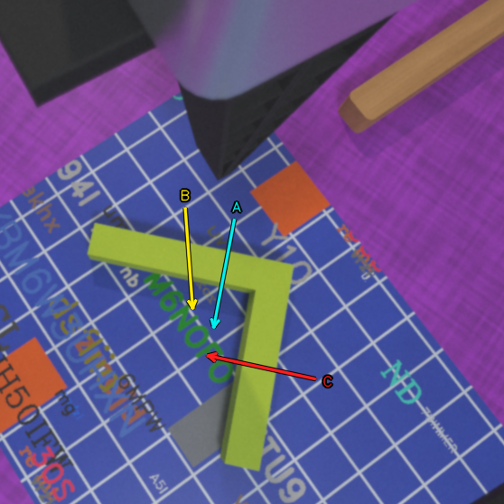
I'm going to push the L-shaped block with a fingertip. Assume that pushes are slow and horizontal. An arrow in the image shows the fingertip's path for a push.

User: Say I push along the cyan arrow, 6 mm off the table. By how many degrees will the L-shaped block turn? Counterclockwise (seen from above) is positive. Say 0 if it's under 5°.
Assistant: 0
